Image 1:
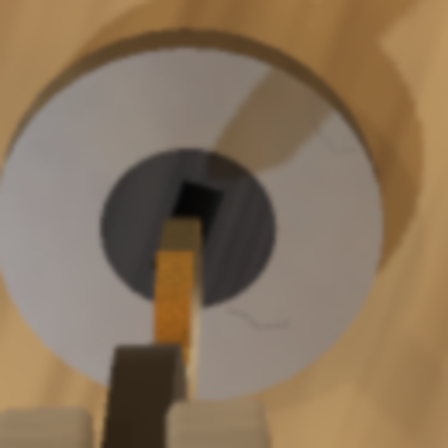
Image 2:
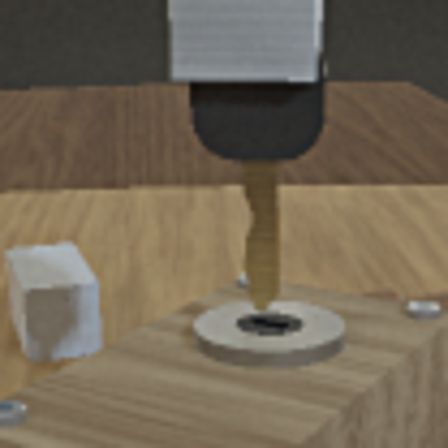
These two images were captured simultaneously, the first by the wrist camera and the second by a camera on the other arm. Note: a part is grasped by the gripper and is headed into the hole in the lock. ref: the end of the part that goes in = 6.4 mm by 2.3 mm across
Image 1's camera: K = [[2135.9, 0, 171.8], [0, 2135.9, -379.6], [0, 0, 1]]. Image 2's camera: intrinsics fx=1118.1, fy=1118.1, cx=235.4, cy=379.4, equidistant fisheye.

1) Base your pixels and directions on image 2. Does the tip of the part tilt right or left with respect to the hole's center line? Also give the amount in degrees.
right, 0.9°
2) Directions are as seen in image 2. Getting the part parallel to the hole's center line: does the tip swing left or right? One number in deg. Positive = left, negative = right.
+0.9
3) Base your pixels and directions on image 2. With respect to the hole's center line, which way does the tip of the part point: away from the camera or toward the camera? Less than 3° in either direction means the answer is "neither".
neither
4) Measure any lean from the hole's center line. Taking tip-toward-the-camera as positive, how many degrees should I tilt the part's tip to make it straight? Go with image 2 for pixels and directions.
1.8 degrees
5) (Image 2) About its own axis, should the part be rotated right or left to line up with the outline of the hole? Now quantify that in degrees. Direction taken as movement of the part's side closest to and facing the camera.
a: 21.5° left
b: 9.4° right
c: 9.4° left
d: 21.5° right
a
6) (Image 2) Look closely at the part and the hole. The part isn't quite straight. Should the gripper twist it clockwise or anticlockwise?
clockwise
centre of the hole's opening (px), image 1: x=188, y=229
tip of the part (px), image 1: x=183, y=231
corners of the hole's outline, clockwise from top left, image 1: x=183, y=178, x=225, y=191, x=193, y=279, x=151, y=266
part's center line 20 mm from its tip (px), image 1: x=169, y=398
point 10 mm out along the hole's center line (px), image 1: x=187, y=305
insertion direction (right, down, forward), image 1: [0.01, -0.22, 0.97]
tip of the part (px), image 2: x=261, y=307
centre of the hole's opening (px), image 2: x=269, y=324
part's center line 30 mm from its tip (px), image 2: x=258, y=143
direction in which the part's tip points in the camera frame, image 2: [0.02, 0.91, 0.41]
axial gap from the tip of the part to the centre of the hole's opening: 3 mm
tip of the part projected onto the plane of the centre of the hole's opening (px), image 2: x=261, y=324
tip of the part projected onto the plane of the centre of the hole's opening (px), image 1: x=183, y=209
